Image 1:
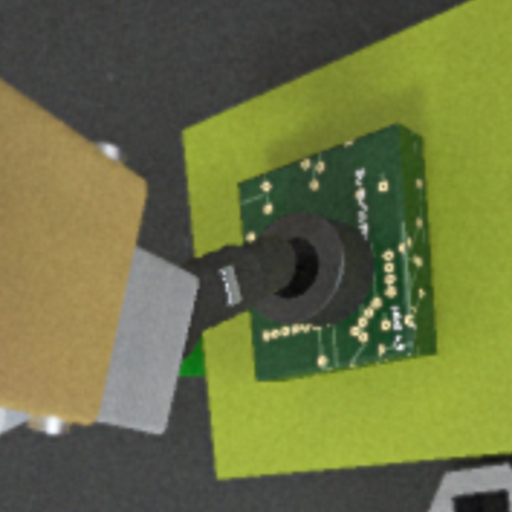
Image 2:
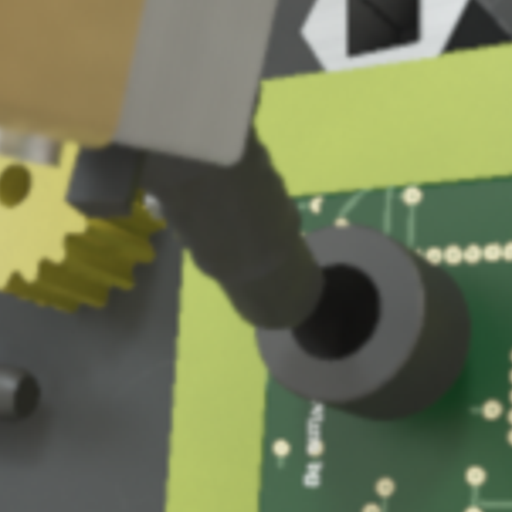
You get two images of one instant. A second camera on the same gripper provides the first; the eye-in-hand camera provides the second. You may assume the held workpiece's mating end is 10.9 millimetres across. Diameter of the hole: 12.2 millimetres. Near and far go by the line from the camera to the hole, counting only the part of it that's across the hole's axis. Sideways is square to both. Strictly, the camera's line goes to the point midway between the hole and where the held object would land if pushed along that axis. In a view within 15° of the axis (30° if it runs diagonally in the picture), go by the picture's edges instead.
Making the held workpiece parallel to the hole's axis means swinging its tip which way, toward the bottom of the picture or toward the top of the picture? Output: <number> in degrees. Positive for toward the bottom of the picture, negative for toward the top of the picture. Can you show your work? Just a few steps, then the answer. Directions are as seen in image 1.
Tip at (277, 260)
20 mm back along its center line: (217, 286)
If it were straight, that would be at (223, 249)
The difference has a component of 38.2 px toward the bottom of the picture
At about 5.81 px/mm, that's 38.2 / 5.81 = 6.6 mm
Its back end leans asin(6.6 / 20) = 19° that way, so its tip points toward the top of the picture
Final answer: +19
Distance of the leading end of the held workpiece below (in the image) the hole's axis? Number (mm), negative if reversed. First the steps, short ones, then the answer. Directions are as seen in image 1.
Tip at (277, 260), hole at (291, 268)
Gap along the axis ≈ 9.6 mm
Pushed straight in, it lands at (300, 264)
Its miss has a component of 5.5 px toward the top of the picture
Scale that way ≈ 5.17 px/mm
Offset = 5.5 / 5.17 = 1.1 mm
Final answer: -1.1
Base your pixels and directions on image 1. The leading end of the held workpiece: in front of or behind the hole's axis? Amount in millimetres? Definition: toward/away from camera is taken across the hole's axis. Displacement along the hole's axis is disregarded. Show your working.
Image 1: tip at (277, 260), hole at (291, 268)
Image 2: tip at (283, 298), hole at (334, 311)
Let g be the gap along the axis, d the offset away from image 1's camera, and s the offset downward in image 1
s ≈ -1.1 mm
In image 1 it looks 3.1 mm out along the axis: 0.48 g + 0.88 d + 0.01 s = 3.1
In image 2 it looks 5.9 mm out along the axis: 0.47 g - 0.88 d + 0.02 s = 5.9
Solving: g = 9.5 mm, d = -1.7 mm
Final answer: in front, 1.7 mm
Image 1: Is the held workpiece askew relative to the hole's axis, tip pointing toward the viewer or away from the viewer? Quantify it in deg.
0 degrees
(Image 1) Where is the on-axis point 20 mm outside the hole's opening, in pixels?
(242, 259)
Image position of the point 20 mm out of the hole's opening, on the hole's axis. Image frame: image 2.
(256, 276)
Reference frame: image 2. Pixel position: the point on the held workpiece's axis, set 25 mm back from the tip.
(212, 180)
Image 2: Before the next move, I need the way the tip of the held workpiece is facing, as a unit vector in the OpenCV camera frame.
[0.42, 0.44, 0.79]
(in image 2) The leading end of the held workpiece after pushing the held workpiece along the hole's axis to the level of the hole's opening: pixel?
(319, 315)
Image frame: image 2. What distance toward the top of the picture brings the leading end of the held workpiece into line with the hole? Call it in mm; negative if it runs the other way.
+1.1
